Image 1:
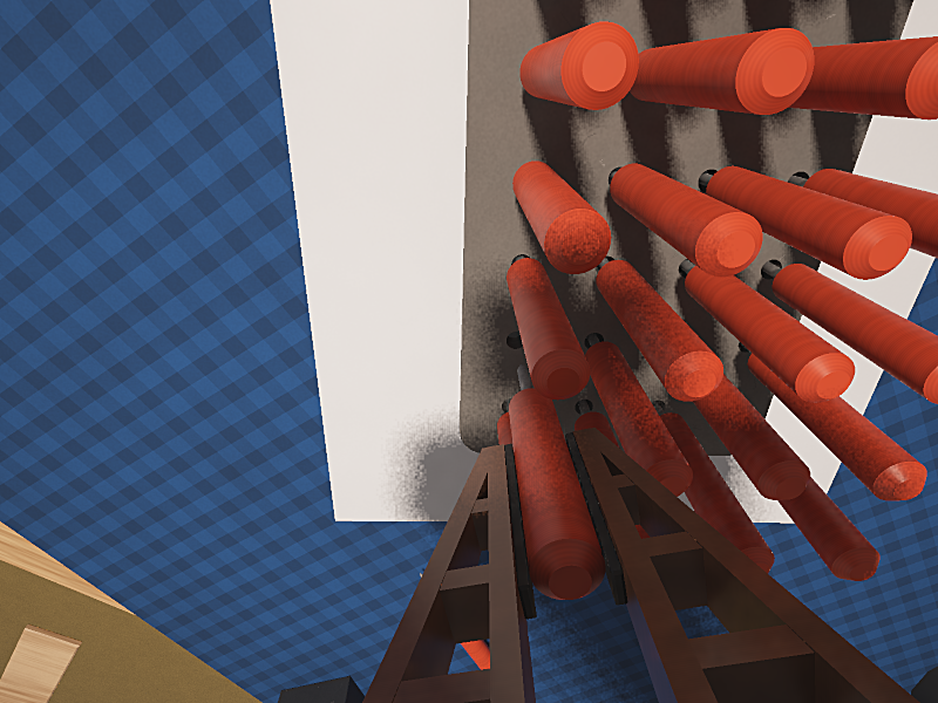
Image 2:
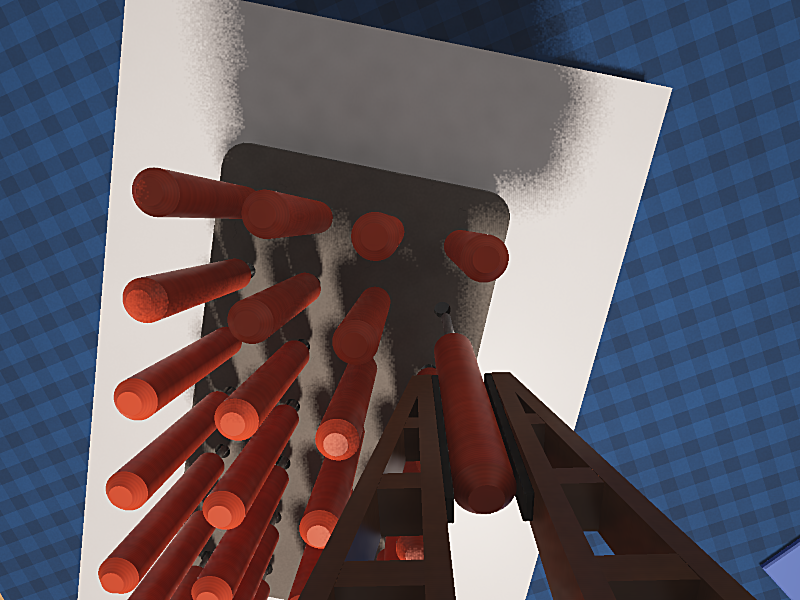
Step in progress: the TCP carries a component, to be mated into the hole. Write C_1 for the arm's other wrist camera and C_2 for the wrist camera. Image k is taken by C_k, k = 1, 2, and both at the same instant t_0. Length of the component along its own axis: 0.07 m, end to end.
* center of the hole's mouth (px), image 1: (516, 340)
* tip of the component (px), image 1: (521, 365)
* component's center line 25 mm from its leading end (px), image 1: (531, 409)
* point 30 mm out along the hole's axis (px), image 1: (530, 405)
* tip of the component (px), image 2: (444, 312)
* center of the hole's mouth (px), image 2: (442, 309)
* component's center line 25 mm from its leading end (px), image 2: (453, 351)
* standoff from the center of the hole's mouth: 10.8 mm
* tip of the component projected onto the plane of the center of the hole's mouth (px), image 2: (442, 305)
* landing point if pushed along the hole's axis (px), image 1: (516, 344)
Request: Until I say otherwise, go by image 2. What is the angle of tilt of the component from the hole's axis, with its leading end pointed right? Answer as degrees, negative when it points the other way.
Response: -1
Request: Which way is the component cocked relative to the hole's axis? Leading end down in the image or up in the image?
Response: up
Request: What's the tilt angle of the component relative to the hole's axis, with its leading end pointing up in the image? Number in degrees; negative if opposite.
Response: 9
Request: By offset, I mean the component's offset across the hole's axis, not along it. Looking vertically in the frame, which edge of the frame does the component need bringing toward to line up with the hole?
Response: The bottom edge
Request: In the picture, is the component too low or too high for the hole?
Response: It's too high in the picture.
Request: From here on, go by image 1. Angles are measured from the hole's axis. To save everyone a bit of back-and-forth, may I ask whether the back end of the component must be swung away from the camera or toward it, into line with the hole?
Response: Away
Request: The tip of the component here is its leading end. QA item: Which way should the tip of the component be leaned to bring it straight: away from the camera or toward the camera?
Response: The tip should be leaned 9° toward the camera.
